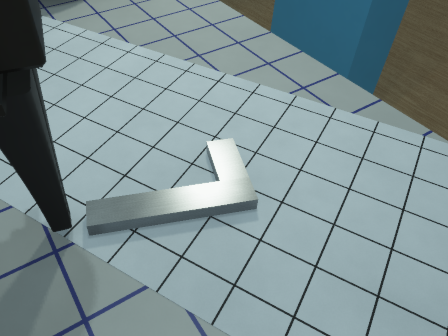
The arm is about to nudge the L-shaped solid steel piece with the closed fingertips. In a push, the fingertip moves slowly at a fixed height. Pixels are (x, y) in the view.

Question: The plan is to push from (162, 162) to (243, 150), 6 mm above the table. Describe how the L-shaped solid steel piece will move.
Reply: It slides, and turns clockwise by about 20° (seen from above).
